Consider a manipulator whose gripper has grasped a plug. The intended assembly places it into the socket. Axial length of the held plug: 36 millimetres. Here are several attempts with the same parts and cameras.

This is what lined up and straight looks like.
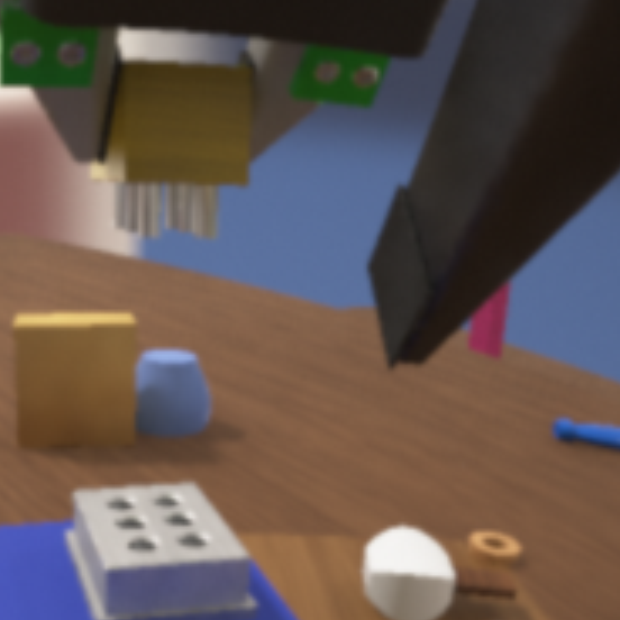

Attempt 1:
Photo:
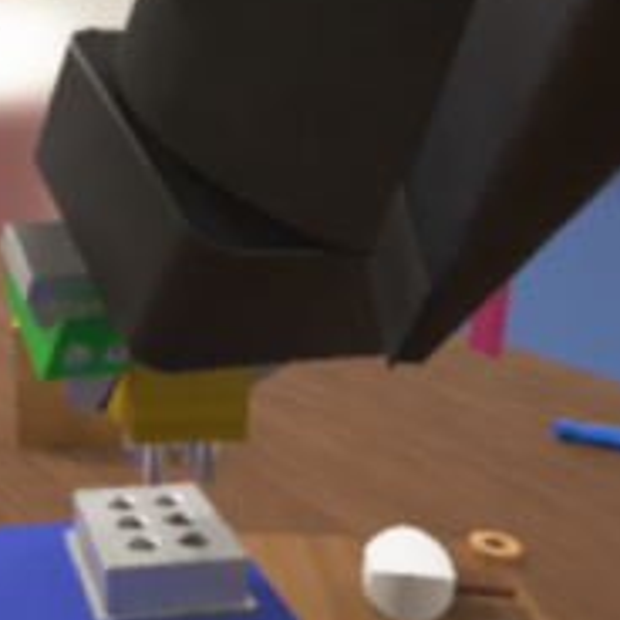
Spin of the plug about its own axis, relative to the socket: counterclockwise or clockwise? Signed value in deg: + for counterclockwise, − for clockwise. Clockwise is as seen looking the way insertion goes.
0
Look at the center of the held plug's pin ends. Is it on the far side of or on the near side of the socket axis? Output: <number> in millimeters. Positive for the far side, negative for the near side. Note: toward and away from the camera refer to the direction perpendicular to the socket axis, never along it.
-0.2
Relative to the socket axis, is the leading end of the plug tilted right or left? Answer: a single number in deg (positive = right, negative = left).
0
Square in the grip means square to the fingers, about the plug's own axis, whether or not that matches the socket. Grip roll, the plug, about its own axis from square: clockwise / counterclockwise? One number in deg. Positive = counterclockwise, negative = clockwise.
-16
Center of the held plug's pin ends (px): [167, 463]

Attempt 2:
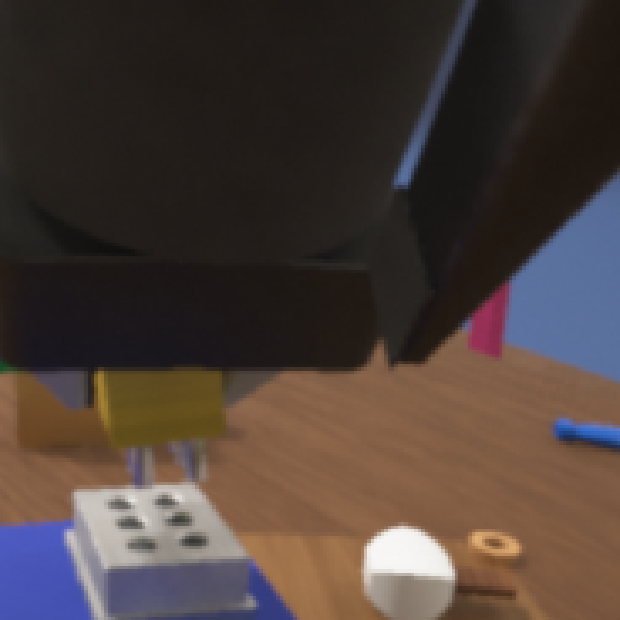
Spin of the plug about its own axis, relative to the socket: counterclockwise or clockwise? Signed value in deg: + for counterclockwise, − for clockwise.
-6
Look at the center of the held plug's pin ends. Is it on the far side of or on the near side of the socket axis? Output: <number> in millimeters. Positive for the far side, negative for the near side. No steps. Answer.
4.7
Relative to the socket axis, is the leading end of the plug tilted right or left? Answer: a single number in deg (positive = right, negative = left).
7
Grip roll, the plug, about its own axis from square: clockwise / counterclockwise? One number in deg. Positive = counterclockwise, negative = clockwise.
0
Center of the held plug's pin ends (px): [162, 466]

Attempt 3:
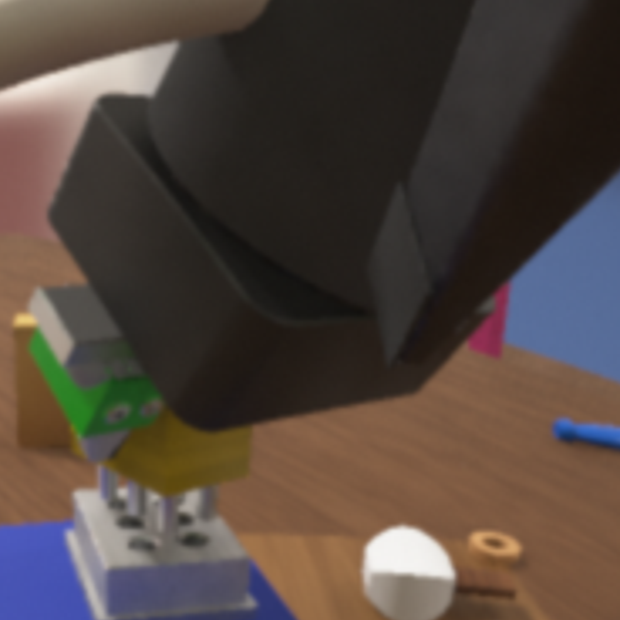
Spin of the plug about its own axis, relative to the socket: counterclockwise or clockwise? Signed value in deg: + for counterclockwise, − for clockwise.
24
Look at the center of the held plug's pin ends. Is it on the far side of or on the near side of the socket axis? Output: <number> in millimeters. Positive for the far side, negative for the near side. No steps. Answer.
3.1
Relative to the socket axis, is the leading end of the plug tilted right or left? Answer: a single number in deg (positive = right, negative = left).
0
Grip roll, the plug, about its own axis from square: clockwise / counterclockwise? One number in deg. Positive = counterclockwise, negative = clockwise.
0
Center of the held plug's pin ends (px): [156, 506]

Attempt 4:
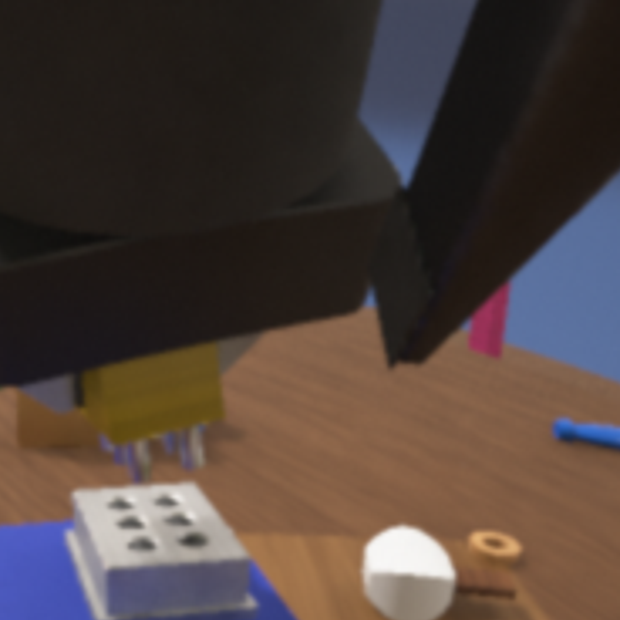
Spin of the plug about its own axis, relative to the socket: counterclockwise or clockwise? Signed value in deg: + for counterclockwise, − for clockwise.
5
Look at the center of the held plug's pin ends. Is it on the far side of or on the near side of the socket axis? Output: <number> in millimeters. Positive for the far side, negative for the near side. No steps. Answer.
-2.9
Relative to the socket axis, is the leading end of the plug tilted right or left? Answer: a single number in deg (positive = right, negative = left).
10
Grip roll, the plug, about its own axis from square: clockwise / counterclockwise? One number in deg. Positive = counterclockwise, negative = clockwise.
5
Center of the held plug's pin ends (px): [150, 455]

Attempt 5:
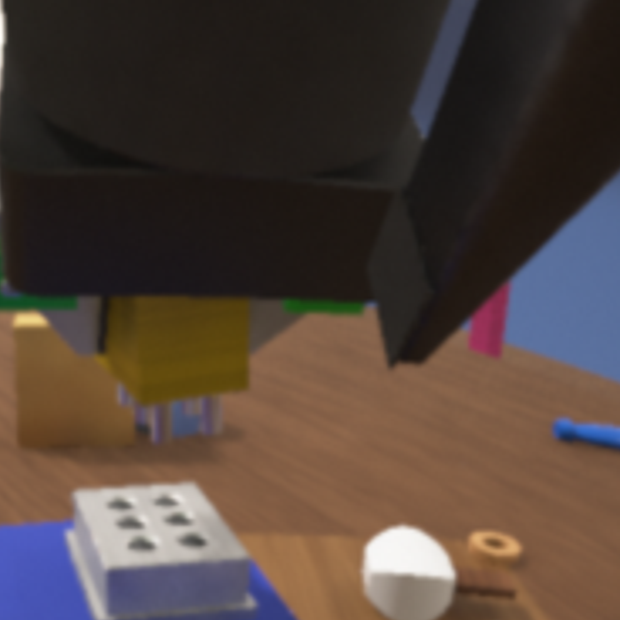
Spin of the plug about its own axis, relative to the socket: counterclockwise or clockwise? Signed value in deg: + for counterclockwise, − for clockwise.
6
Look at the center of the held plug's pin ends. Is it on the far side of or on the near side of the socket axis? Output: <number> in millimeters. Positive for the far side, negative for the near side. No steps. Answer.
6.0
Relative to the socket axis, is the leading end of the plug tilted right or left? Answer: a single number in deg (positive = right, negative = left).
4
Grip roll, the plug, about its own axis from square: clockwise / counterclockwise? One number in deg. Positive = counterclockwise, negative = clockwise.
13
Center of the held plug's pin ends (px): [168, 415]
